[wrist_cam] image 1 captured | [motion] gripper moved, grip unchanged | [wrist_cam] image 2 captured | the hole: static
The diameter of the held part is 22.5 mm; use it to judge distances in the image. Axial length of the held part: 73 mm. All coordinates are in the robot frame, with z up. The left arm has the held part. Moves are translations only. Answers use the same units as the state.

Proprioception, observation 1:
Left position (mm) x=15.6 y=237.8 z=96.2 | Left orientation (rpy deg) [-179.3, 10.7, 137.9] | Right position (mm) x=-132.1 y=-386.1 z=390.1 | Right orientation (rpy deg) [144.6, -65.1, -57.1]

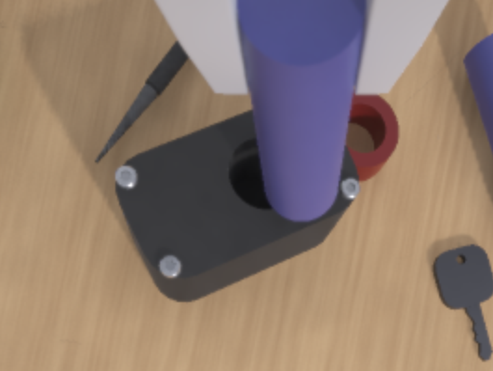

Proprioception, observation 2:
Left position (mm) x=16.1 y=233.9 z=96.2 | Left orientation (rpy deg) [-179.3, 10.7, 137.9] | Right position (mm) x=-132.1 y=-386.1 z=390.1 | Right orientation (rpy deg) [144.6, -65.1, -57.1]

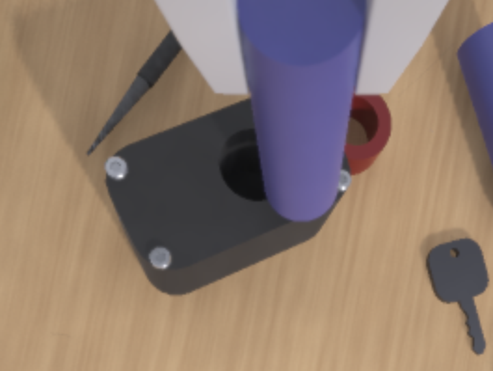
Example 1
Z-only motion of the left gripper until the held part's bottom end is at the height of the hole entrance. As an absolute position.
x=16.1 y=233.9 z=87.1
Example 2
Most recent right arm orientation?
[144.6, -65.1, -57.1]
